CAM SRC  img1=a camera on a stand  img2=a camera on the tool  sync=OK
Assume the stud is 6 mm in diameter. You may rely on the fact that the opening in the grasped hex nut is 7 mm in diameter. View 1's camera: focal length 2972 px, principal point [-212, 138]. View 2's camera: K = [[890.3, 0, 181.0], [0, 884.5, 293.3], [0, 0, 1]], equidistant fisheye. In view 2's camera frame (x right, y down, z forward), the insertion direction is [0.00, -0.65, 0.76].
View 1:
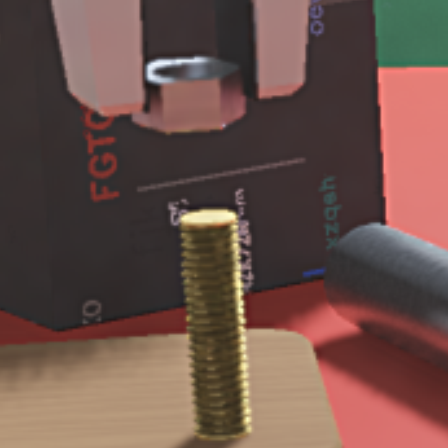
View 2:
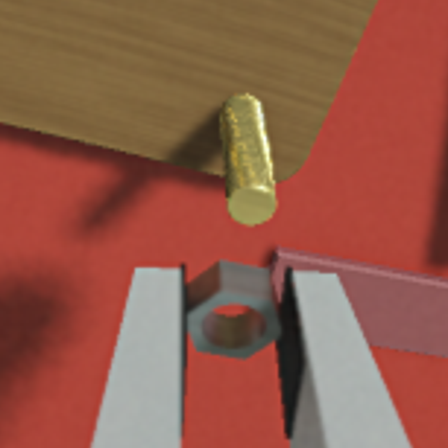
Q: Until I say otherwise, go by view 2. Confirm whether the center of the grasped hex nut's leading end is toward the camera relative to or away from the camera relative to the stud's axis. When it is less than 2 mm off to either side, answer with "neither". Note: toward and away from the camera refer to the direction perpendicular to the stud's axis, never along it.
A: away
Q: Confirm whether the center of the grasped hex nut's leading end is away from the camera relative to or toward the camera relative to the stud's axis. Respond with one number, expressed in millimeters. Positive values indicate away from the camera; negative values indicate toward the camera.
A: 3.8
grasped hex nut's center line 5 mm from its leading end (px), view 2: [233, 326]
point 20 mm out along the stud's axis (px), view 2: [263, 322]
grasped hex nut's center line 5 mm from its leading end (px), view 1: [186, 71]
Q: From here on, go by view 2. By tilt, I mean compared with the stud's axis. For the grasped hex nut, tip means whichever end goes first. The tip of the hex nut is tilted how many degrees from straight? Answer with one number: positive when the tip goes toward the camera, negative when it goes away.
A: +4°
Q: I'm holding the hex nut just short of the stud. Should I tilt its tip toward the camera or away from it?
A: Away from the camera.
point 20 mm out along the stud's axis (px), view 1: [194, 21]
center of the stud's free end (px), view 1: [208, 216]
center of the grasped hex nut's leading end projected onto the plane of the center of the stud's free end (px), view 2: [228, 234]
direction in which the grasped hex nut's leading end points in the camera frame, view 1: [0.08, 0.97, 0.24]
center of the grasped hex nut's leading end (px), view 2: [232, 293]
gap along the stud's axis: 10.9 mm
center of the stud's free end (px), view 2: [251, 206]
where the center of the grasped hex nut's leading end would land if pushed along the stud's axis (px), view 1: [196, 227]
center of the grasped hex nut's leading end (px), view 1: [189, 120]
